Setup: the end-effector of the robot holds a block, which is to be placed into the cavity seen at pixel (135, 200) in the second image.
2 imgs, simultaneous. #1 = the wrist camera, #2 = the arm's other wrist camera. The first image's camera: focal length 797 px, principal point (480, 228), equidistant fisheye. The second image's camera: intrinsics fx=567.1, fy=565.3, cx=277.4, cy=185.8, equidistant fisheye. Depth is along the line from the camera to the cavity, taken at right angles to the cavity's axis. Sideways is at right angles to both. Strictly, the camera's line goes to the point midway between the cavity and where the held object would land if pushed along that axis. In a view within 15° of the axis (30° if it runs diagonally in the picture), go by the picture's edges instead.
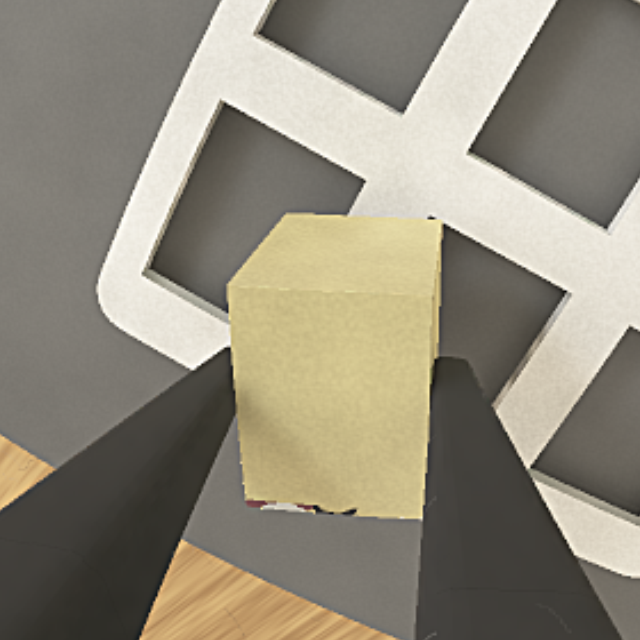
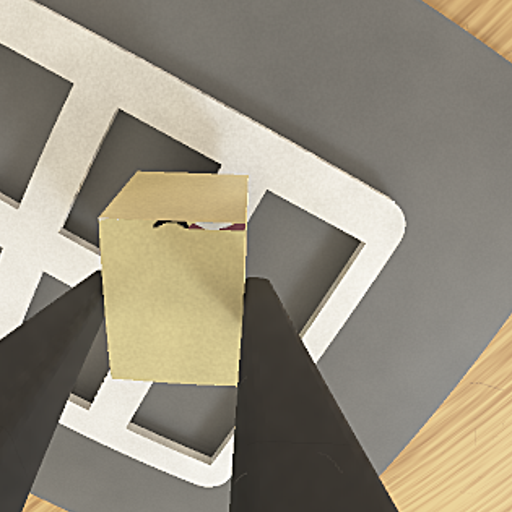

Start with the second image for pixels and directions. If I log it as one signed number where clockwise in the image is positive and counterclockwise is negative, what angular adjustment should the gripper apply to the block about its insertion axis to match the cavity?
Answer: 27°

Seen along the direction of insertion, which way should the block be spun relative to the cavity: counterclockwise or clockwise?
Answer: It should be spun clockwise.

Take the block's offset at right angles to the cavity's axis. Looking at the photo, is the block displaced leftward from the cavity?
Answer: No

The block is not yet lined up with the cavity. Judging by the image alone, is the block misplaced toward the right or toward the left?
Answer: Toward the right

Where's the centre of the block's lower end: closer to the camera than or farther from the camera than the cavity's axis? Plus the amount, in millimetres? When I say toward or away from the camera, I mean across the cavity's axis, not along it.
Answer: Farther, 0.5 mm
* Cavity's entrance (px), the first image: (450, 339)
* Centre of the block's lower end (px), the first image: (363, 312)
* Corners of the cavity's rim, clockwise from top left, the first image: (429, 215), (573, 294), (469, 449), (334, 381)
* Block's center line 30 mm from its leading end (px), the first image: (337, 389)
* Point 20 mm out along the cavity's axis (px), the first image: (447, 387)
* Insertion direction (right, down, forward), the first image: [-0.01, -0.28, 0.96]
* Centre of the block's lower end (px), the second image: (192, 241)
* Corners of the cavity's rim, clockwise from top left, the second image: (117, 107), (222, 164), (155, 285), (57, 232)
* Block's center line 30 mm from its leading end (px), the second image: (176, 293)
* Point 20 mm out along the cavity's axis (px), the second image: (118, 224)
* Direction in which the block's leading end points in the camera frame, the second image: [-0.04, -0.26, 0.96]
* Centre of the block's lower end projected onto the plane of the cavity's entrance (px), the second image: (195, 231)
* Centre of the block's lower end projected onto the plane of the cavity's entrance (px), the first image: (368, 296)

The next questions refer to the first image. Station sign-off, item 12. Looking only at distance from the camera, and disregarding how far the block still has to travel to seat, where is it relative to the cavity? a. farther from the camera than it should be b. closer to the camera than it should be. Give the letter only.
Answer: b
